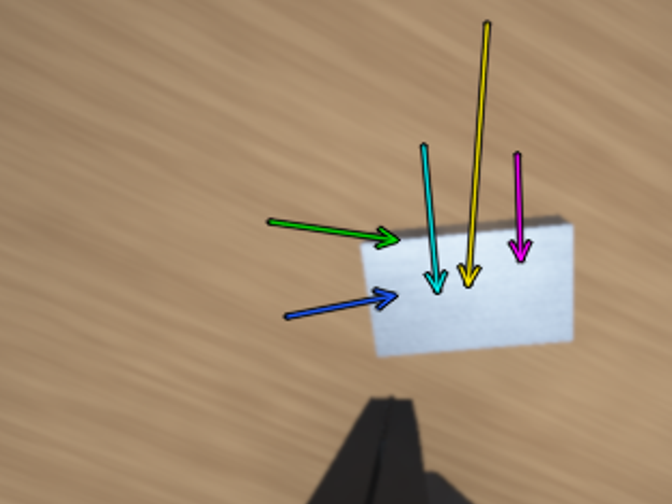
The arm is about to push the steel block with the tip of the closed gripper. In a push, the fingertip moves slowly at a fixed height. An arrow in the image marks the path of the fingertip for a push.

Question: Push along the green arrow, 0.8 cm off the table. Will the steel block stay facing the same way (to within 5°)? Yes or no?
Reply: No
